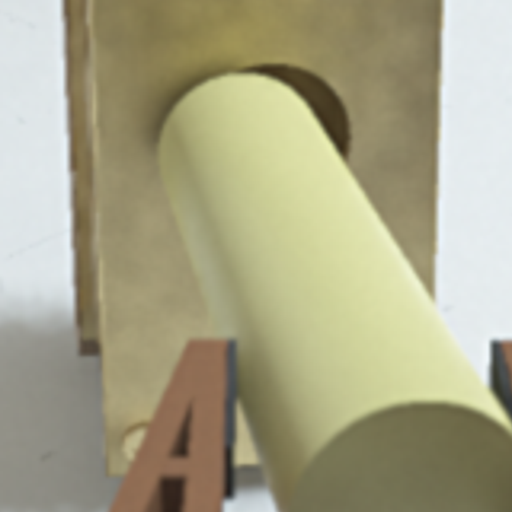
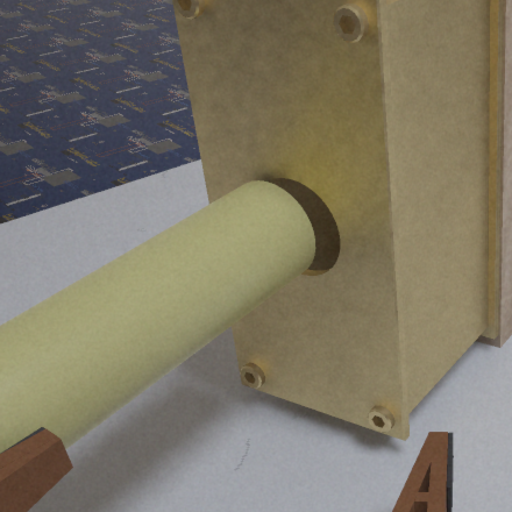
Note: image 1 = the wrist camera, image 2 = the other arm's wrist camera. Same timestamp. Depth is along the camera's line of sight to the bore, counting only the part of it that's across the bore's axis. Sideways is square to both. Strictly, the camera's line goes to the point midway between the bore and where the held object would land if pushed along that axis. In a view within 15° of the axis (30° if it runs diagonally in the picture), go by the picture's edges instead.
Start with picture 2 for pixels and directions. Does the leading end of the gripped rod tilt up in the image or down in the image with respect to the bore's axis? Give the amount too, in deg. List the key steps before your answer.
Leading end at (272, 229)
50 mm back along its center line: (92, 348)
If it were straight, that would be at (92, 348)
The difference has a component of 0.0 px up in the image
At about 5.93 px/mm, that's 0.0 / 5.93 = 0.0 mm
Its back end leans asin(0.0 / 50) = 0° that way
=> 0°
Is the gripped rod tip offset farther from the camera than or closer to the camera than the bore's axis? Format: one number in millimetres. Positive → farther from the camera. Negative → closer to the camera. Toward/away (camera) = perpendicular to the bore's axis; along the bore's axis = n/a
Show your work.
Picture 2: leading end at (272, 229), bore at (295, 228)
Picture 1: leading end at (239, 151), bore at (270, 142)
Let g be the gap along the axis, d the offset away from picture 2's camera, and s the offset downward in picture 2
s ≈ -2.5 mm
In picture 2 it looks 4.2 mm out along the axis: 0.72 g + 0.69 d + 0.01 s = 4.2
In picture 1 it looks -4.4 mm across the axis (right is positive): -0.98 d + 0.19 s = -4.4
Solving: g = 2.0 mm, d = 4.0 mm
=> 4.0
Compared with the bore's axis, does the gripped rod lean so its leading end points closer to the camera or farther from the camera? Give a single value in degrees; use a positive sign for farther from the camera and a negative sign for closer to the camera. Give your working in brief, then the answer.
If it were straight, the gripped rod would be seen about 48° from end-on
It's seen about 48° from end-on
Its back end leans 48 - 48 = 0°
=> 0
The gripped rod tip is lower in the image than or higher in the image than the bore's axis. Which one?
Higher
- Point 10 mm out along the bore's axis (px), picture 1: (283, 165)
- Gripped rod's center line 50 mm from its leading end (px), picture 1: (309, 297)
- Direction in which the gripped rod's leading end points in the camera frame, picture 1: [-0.16, -0.31, 0.94]
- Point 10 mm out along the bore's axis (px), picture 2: (266, 248)
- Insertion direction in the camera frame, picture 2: [0.46, -0.49, 0.74]
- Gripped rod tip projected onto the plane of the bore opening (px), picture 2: (278, 225)
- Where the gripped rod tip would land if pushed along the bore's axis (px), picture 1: (237, 146)
